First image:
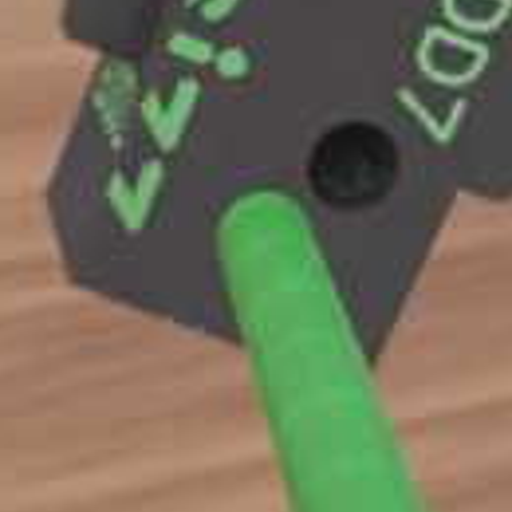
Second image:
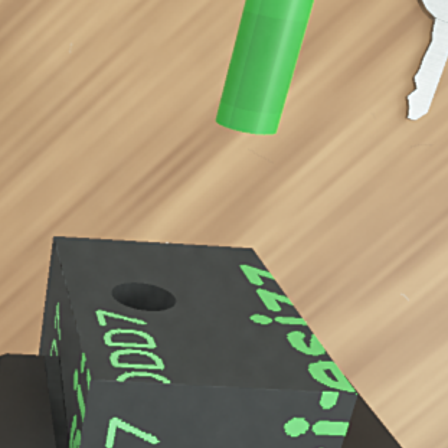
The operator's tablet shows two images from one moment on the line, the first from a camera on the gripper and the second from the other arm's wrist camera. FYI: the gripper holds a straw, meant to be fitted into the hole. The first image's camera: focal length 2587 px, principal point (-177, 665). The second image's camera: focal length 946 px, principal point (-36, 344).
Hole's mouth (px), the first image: (353, 167)
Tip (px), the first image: (263, 238)
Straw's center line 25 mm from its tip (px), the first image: (292, 321)
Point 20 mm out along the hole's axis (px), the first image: (395, 220)
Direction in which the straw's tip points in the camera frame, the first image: [0.07, -0.40, 0.91]
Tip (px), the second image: (245, 126)
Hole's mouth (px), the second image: (143, 296)
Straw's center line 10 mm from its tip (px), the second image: (268, 42)
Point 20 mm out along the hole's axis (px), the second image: (170, 145)
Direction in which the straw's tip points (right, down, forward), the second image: [-0.13, 0.88, 0.46]
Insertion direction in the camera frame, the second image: [-0.07, 0.87, 0.48]
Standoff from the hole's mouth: 22 mm
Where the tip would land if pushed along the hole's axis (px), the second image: (211, 284)
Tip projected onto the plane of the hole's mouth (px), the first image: (229, 178)
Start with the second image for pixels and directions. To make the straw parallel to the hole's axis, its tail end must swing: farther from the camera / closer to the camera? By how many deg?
1.9 degrees closer
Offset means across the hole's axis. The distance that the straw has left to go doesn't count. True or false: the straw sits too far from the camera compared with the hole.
True
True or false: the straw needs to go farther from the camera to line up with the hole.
False
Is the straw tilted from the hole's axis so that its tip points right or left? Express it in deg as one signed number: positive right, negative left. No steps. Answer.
-2.8
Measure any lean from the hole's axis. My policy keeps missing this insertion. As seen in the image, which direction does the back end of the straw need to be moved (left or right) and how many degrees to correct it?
Left, 2.8 degrees
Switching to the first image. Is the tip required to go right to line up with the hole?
Yes
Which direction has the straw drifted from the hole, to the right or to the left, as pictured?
It has drifted to the left.
